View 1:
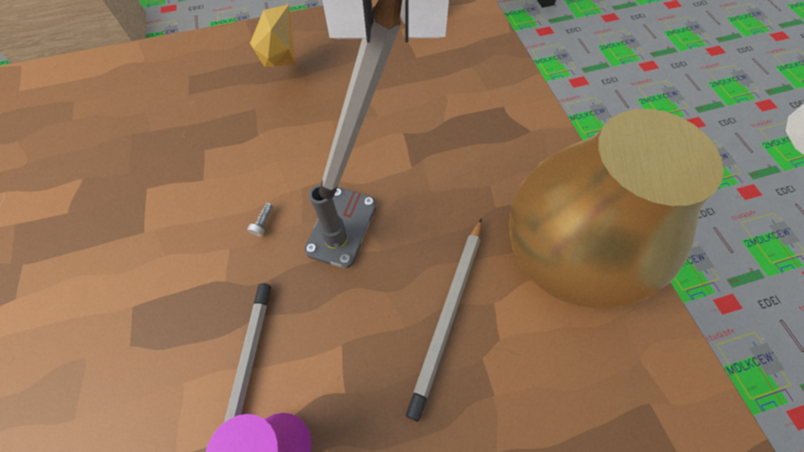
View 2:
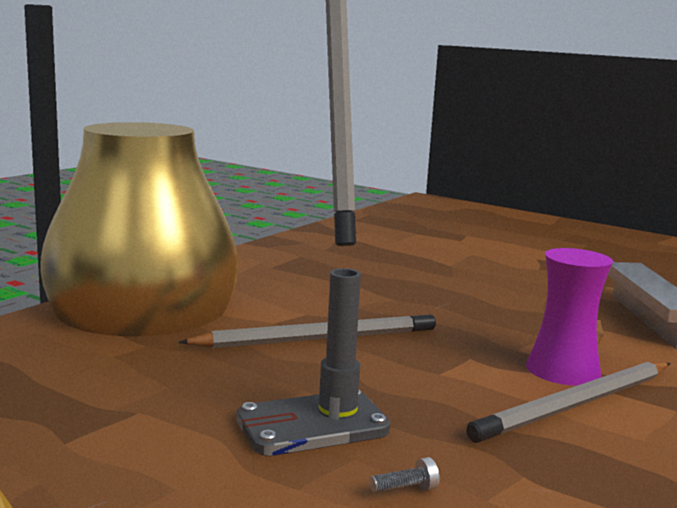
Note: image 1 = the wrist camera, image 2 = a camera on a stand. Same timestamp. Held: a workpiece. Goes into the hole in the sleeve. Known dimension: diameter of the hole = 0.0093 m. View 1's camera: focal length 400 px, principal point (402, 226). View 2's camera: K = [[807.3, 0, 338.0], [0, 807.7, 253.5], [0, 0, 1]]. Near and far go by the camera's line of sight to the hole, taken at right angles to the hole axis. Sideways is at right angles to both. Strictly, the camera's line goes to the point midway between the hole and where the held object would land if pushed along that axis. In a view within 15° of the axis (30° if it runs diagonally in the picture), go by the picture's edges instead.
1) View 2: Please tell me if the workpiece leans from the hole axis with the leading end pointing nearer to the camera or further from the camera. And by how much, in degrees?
nearer, 19°
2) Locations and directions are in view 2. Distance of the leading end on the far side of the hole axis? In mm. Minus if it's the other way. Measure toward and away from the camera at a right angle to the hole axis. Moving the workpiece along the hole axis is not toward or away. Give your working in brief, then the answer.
View 2: leading end at (345, 245), hole at (345, 272)
View 1: leading end at (327, 192), hole at (319, 193)
Let g be the gap along the axis, d the offset away from view 2's camera, and s the offset to the right in view 2
s ≈ -0.5 mm
In view 2 it looks 11.0 mm out along the axis: 0.96 g + 0.3 d = 11.0
In view 1 it looks -0.6 mm out along the axis: 0.55 g - 0.75 d - 0.36 s = -0.6
Solving: g = 9.1 mm, d = 7.7 mm
Answer: 7.7
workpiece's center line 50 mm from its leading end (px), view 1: (341, 148)
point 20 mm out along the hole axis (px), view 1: (312, 173)
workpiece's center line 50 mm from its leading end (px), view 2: (340, 123)
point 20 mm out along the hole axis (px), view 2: (348, 224)
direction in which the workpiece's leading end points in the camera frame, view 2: [0.04, 1.00, -0.05]
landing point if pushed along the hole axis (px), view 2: (344, 267)
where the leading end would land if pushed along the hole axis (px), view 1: (329, 201)
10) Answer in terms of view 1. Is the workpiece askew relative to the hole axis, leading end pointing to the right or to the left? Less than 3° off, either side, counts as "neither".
left
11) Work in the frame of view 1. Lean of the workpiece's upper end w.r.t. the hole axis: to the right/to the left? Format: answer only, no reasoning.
right
